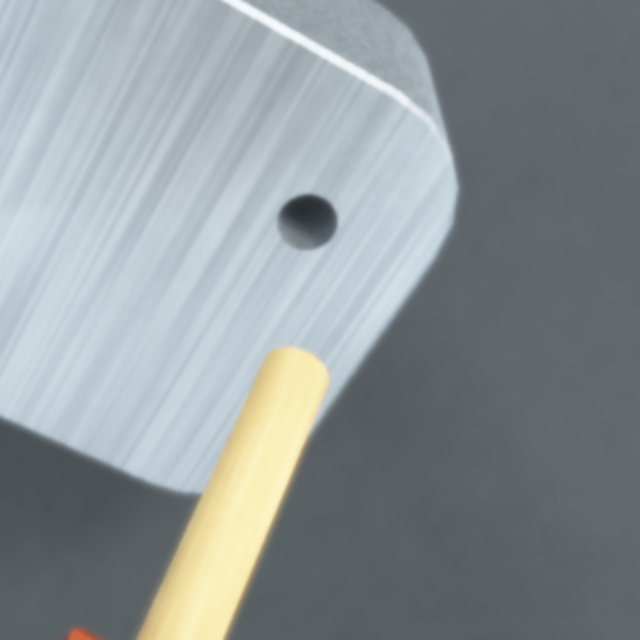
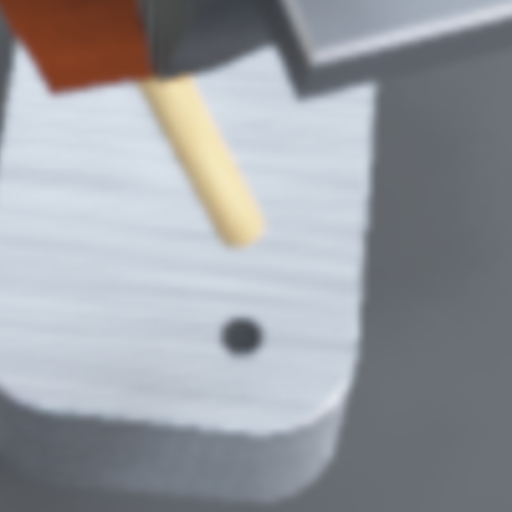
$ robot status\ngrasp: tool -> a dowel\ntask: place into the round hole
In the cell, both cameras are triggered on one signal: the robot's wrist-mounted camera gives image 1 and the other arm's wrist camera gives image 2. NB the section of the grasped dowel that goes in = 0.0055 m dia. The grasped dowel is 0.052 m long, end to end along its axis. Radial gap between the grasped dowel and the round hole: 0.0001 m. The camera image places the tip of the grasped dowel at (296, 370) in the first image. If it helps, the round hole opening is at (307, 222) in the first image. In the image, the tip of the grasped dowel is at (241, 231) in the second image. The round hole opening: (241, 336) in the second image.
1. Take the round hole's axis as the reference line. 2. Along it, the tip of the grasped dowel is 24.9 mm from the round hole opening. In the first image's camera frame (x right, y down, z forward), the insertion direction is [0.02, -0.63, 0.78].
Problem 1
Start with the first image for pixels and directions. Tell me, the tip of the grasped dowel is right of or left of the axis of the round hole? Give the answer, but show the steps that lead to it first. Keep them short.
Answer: Tip at (296, 370), round hole at (307, 222)
Gap along the axis ≈ 24.9 mm
Pushed straight in, it lands at (291, 230)
Its miss has a component of 16.4 px left
Scale that way ≈ 10.68 px/mm
Offset = 16.4 / 10.68 = 1.5 mm
=> left
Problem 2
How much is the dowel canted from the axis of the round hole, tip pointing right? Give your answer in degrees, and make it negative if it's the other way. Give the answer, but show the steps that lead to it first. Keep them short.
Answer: Tip at (296, 370)
20 mm back along its center line: (211, 567)
If it were straight, that would be at (302, 525)
The difference has a component of 95.6 px left
At about 14.24 px/mm, that's 95.6 / 14.24 = 6.7 mm
Its back end leans asin(6.7 / 20) = 20° that way, so its tip points right
=> 20
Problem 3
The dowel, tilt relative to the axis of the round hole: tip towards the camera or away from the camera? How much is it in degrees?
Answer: towards, 15 deg
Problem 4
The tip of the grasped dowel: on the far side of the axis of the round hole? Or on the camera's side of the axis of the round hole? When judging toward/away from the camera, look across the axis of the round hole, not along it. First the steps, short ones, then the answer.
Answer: The first image: tip at (296, 370), round hole at (307, 222)
The second image: tip at (241, 231), round hole at (241, 336)
Let g be the gap along the axis, d the offset away from the first image's camera, and s the offset to the right in the first image
s ≈ -1.5 mm
In the first image it looks 11.4 mm out along the axis: 0.43 g + 0.9 d + 0.01 s = 11.4
In the second image it looks 12.0 mm out along the axis: 0.45 g - 0.5 d - 0.74 s = 12.0
Solving: g = 25.0 mm, d = 0.7 mm
=> far side
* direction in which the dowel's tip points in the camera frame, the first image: [0.33, -0.77, 0.54]
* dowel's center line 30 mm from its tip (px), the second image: (148, 51)
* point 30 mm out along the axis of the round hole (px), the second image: (255, 217)
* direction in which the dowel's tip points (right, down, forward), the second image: [0.37, 0.57, 0.73]
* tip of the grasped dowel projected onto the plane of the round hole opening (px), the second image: (231, 328)
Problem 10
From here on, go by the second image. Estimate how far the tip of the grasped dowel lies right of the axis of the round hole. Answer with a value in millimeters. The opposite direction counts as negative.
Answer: -1.4
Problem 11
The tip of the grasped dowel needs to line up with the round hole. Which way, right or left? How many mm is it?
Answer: right, 1.4 mm
